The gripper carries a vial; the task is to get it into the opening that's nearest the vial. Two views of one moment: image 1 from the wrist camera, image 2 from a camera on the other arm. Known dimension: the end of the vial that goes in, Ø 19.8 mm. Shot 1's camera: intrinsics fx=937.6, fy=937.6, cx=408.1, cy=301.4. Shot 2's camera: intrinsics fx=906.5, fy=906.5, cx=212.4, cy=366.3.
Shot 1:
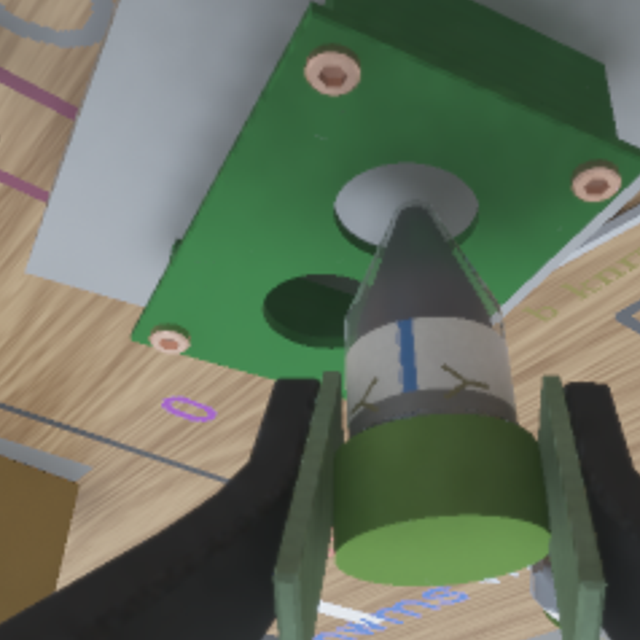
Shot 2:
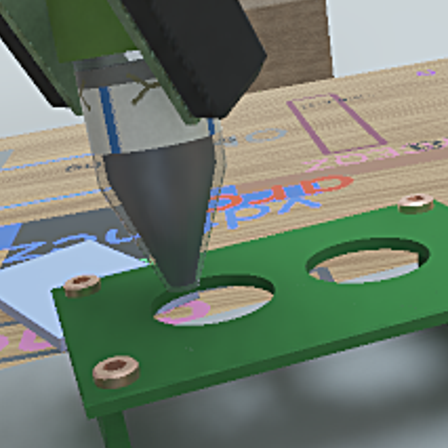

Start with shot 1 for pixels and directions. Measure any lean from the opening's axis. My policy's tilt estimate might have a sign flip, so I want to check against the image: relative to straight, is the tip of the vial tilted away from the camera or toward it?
The tip is tilted toward the camera.

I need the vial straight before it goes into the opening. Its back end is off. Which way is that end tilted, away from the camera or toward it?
Away from the camera.

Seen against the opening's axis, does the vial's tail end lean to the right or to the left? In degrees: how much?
4 degrees right

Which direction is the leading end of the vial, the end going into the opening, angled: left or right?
left

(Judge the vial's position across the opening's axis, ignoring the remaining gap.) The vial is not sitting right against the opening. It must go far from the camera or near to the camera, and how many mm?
Far from the camera, by 4.7 mm.

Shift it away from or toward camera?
Away

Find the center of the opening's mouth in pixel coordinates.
[406, 215]

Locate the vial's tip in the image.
[413, 210]

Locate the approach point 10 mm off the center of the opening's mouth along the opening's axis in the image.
[406, 270]

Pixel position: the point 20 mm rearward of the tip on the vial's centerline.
[424, 338]

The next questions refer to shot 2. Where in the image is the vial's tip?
[182, 287]

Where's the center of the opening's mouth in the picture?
[212, 298]

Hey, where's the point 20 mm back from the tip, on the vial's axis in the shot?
[160, 161]

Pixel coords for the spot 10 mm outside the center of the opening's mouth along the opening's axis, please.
[201, 239]

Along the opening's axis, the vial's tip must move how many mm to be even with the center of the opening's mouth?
3.5 mm

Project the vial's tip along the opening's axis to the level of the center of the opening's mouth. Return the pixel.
[186, 308]

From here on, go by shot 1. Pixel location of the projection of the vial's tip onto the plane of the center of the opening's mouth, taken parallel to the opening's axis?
[413, 192]

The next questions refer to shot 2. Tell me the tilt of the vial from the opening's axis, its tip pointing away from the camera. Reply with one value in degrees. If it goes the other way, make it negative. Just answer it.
-5

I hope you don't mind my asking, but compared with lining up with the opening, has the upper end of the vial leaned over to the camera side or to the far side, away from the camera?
Far side

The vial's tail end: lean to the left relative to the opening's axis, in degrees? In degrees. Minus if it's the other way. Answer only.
-1
